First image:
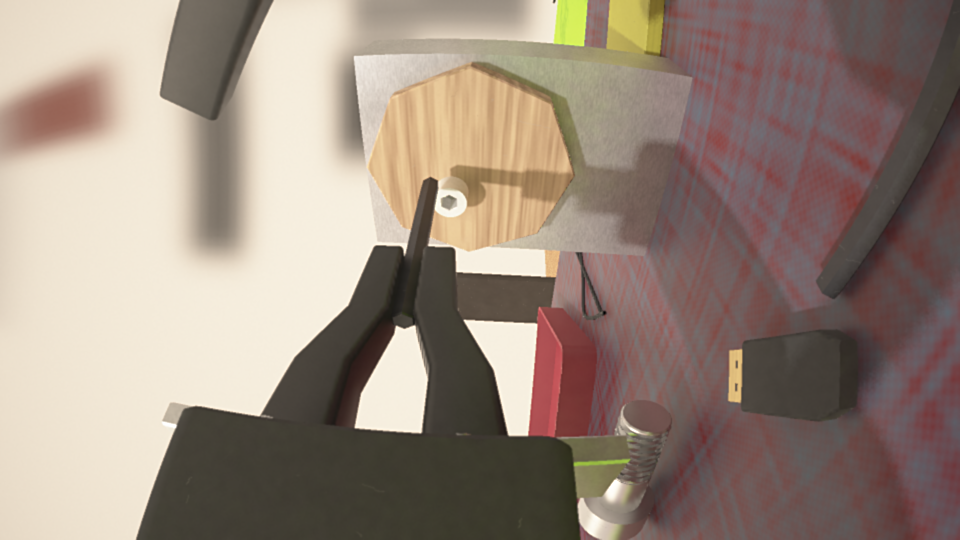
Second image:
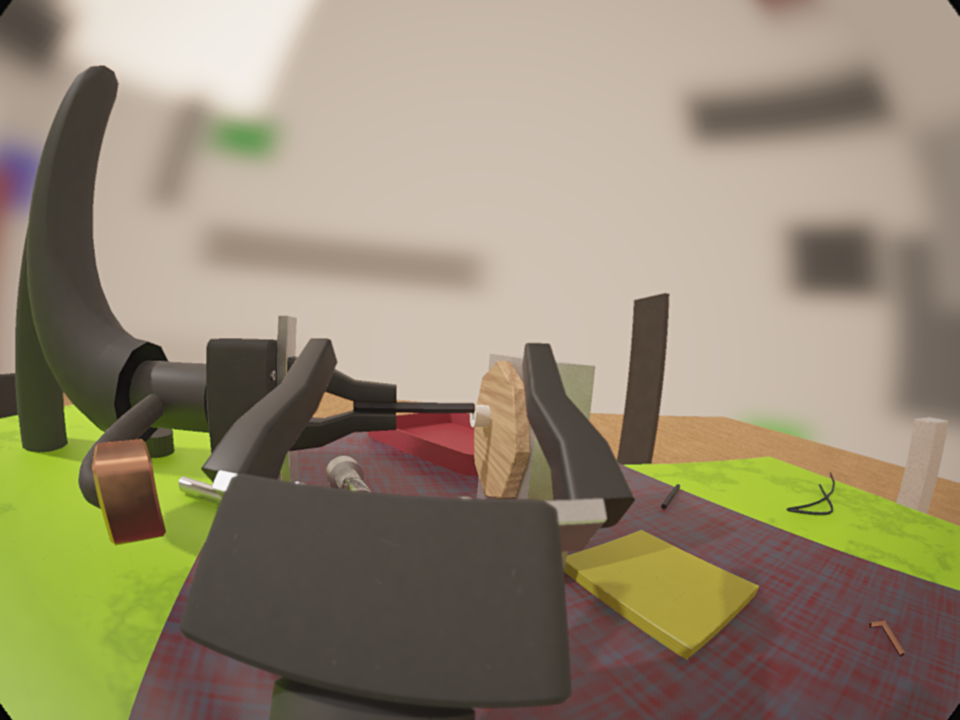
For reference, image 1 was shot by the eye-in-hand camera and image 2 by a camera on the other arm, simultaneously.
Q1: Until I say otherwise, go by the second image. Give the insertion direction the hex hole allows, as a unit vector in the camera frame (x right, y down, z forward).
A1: [0.96, 0.07, 0.26]
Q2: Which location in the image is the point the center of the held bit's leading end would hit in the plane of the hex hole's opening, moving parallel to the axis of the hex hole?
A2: (477, 408)
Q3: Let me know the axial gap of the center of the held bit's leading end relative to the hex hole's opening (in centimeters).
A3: 0.20 cm
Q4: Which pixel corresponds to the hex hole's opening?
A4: (472, 415)
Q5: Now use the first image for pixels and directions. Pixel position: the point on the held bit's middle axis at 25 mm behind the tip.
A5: (422, 222)
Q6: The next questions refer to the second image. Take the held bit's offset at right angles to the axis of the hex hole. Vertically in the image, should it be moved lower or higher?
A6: Lower
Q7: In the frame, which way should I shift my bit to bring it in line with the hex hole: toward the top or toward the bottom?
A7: bottom
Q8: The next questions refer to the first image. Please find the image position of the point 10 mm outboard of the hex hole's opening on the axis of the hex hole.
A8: (446, 217)
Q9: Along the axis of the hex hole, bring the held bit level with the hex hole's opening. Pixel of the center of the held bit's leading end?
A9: (431, 181)
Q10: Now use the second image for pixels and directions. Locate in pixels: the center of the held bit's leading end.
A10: (474, 408)
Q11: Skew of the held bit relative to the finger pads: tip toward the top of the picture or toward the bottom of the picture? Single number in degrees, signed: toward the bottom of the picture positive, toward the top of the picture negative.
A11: 0
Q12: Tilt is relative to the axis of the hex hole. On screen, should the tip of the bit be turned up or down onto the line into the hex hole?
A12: down
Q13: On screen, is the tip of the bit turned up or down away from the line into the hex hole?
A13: up
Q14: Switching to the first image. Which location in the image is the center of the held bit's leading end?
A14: (431, 183)
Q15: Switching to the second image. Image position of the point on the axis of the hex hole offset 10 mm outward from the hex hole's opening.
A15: (456, 415)
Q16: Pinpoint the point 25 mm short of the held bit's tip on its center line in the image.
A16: (431, 407)
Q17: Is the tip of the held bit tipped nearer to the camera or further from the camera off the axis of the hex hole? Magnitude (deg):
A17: 0°
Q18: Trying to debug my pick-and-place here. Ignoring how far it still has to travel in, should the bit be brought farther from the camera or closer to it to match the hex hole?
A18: Farther
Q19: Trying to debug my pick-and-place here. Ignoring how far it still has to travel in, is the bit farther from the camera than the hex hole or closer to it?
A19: Closer
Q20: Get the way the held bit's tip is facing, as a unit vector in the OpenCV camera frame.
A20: [0.97, 0.04, 0.26]
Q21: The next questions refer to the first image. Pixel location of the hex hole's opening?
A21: (449, 202)
